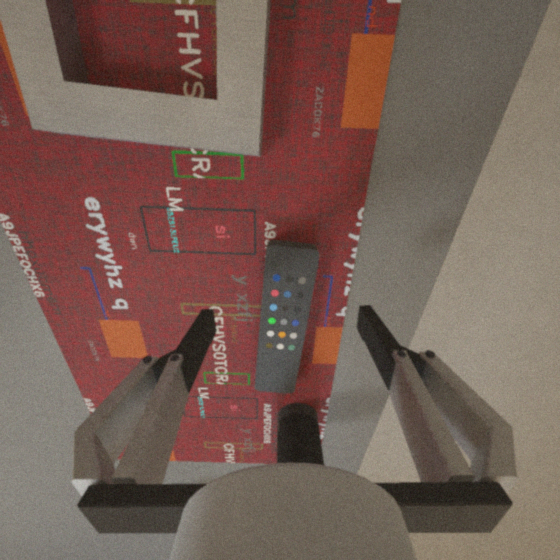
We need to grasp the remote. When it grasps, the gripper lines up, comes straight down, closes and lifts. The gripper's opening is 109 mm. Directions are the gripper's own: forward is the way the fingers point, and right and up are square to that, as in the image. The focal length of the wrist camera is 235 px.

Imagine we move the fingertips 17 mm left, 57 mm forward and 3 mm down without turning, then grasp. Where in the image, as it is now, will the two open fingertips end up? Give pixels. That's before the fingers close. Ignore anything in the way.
(213, 289) and (323, 287)

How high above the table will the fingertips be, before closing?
9 mm

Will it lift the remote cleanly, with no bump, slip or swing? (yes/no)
yes

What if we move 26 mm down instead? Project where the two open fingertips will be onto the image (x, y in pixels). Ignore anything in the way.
(219, 346) and (353, 343)

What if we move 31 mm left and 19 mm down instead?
(181, 340) and (316, 338)

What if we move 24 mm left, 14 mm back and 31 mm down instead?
(185, 364) and (326, 361)

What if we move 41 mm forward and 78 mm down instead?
(235, 358) and (338, 356)
